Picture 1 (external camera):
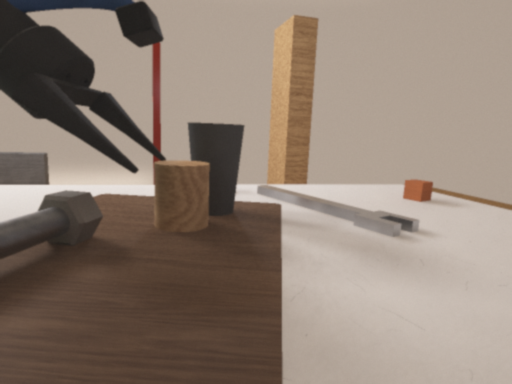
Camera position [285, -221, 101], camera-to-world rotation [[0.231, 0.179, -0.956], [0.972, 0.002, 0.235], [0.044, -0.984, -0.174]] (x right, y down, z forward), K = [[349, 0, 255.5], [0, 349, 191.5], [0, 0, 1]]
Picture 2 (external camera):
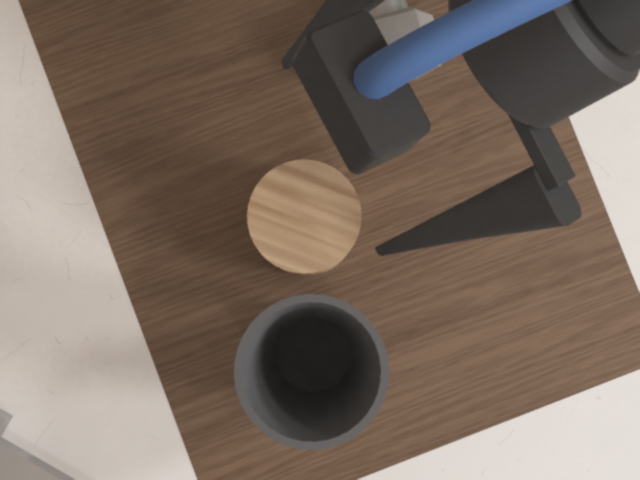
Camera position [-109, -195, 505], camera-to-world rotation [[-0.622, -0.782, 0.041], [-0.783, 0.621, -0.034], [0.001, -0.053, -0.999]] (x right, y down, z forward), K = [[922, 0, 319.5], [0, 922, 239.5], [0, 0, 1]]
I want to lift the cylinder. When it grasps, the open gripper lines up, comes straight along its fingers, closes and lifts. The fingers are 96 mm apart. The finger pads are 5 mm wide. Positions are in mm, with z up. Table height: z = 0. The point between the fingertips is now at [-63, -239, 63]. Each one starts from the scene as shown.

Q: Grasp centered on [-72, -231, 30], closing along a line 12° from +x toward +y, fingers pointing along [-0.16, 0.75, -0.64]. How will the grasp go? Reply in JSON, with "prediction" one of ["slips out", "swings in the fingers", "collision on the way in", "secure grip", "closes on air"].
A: {"prediction": "slips out"}

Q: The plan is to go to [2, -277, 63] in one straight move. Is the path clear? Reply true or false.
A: true

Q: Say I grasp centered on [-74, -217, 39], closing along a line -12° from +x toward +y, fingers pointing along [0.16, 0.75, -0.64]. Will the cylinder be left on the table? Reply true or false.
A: false

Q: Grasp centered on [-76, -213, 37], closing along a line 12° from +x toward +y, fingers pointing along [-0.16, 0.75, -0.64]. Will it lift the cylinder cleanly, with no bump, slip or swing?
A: Yes.

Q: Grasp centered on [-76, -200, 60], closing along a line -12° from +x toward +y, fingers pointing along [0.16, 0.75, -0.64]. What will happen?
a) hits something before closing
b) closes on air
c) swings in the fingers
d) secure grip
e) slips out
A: a

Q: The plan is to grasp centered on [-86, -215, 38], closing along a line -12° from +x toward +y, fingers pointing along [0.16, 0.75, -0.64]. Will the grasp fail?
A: No.

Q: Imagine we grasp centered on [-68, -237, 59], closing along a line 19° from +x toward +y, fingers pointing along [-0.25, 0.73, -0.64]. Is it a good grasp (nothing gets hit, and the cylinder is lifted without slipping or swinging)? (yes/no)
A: no

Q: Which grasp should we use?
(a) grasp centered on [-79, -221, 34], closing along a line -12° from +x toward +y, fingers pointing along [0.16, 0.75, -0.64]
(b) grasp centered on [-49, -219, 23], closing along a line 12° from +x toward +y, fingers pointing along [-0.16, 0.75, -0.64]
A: (a)

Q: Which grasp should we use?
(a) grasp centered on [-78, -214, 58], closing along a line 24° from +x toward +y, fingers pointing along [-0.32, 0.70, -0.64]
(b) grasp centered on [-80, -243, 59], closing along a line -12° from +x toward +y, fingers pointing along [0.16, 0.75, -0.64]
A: (a)

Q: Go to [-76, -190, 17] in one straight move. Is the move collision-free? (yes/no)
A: no

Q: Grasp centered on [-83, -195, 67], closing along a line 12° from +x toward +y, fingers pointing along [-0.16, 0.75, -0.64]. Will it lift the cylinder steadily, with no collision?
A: No.

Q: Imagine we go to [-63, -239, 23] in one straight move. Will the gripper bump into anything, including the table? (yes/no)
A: no

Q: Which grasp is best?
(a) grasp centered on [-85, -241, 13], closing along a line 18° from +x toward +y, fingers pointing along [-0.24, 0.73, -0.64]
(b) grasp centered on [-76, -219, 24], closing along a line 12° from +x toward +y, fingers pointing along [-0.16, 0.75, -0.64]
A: (b)

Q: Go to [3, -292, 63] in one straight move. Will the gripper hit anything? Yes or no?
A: No
